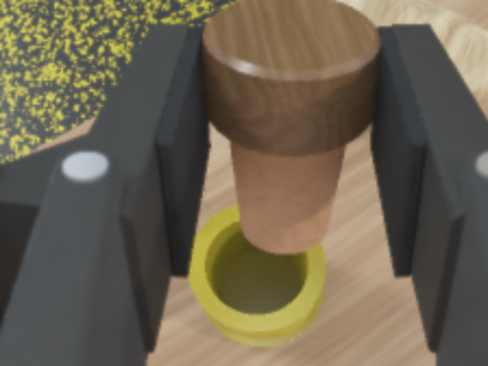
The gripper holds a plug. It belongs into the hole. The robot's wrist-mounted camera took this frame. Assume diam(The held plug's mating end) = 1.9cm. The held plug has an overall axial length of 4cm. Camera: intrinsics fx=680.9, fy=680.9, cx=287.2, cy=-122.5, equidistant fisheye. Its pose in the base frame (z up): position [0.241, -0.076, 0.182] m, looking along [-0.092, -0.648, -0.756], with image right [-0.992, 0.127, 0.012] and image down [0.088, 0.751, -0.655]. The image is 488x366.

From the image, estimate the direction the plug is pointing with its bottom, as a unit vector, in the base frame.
[0.09, 0.55, -0.83]

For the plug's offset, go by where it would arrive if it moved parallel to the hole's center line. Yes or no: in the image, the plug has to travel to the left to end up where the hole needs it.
Yes

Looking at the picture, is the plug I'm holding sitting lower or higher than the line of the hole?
higher

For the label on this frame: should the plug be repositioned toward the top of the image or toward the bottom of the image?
Bottom

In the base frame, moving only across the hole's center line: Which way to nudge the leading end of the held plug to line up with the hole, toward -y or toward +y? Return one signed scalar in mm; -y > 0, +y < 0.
-5.4

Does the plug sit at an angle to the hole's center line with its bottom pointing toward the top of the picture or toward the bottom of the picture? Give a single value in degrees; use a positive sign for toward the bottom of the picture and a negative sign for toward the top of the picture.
34

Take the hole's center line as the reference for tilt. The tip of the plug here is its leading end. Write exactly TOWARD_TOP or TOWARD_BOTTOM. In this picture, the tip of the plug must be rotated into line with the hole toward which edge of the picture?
TOWARD_TOP

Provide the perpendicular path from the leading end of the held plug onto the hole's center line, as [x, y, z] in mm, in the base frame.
[5.9, 5.4, 0.0]
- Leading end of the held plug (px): x=284, y=224
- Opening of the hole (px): x=256, y=265
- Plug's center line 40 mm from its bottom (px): x=292, y=29
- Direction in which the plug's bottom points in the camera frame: [-0.03, 0.97, 0.26]
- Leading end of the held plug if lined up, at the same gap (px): x=254, y=256
